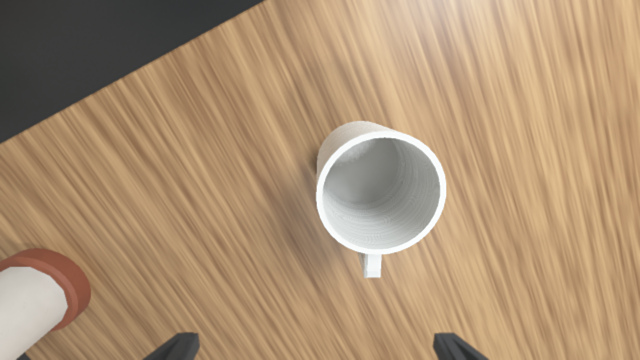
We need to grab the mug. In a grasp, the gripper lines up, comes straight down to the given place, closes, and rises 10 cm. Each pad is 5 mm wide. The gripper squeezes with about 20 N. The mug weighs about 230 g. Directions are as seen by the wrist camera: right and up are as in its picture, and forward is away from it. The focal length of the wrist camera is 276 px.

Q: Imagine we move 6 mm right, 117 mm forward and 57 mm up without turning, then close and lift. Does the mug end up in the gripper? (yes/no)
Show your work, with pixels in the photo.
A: Open fingertips: [281, 160] and [372, 160]
Their height above the table: 69 mm
Way in: clear.
The fingers overlap it by 26 mm from their tips.
Width at the pads: 6 mm
Once gripped, the pads press on it head-on.
Weight: about 230 g
Center of mass: [366, 182], 41 mm horizontally from the middle of where it's gripped
The pads can hold that.
Answer: yes
